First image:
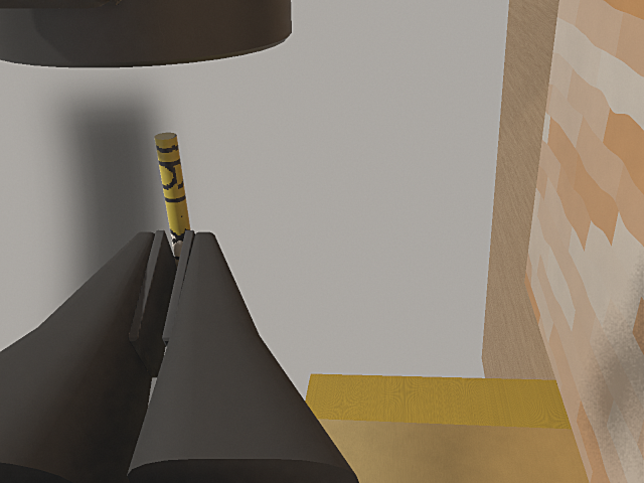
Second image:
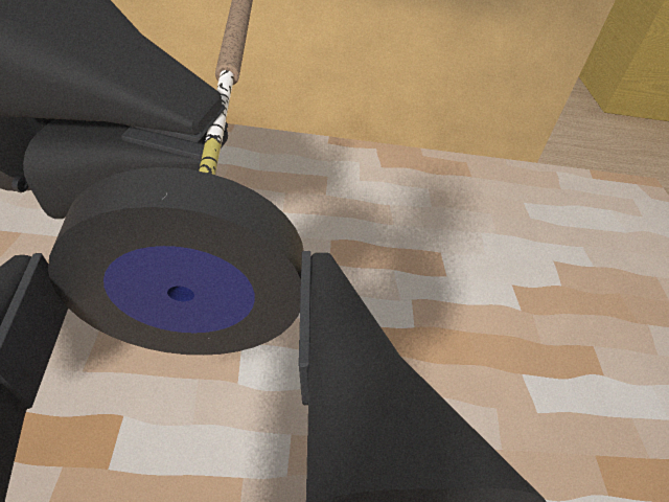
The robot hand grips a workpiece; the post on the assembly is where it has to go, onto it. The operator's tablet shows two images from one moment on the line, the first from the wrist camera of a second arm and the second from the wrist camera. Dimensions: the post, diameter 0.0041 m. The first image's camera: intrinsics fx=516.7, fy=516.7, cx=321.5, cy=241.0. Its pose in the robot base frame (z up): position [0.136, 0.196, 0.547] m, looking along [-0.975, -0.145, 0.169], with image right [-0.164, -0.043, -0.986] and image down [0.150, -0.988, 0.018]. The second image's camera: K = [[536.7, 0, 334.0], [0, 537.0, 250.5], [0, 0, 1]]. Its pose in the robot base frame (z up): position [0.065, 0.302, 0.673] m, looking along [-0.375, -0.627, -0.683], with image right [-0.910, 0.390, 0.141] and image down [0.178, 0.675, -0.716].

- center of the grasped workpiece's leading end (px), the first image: (146, 37)
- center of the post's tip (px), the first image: (165, 135)
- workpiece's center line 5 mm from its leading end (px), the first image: (141, 5)
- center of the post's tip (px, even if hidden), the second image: (201, 198)
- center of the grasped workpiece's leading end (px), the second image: (189, 253)
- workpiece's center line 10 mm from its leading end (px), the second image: (181, 291)
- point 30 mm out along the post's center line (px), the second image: (180, 303)
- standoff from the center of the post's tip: 17.2 mm
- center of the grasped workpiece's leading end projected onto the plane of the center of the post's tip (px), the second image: (201, 196)
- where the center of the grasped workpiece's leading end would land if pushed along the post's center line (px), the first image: (162, 136)
